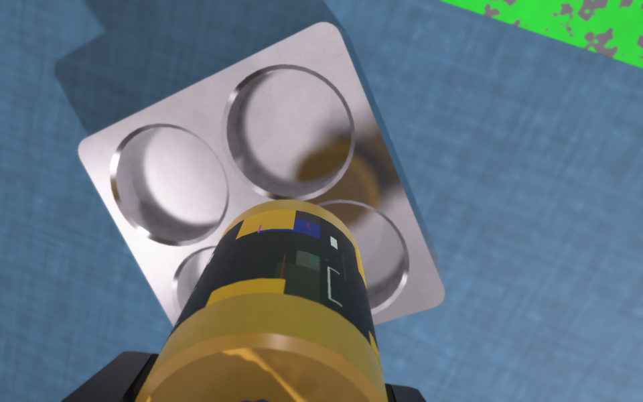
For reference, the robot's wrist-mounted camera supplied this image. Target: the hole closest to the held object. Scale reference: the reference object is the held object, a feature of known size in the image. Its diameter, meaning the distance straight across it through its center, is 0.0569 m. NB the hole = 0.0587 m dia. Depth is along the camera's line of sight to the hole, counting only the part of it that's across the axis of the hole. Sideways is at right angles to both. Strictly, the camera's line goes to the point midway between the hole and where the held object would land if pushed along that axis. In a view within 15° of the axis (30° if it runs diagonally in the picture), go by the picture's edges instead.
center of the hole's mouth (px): x=343, y=261
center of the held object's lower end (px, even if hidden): x=288, y=266
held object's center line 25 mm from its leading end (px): x=283, y=299
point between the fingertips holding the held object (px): x=272, y=374
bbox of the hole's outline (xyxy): [284, 204, 404, 315]
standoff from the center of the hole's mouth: 42.2 mm
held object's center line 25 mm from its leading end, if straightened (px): x=271, y=297
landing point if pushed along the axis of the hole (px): x=309, y=229
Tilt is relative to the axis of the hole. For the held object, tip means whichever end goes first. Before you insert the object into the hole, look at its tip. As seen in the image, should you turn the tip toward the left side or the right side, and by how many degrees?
The right side, 9 degrees
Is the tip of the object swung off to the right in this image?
No.
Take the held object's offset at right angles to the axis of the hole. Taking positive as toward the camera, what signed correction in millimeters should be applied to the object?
-8.8 mm
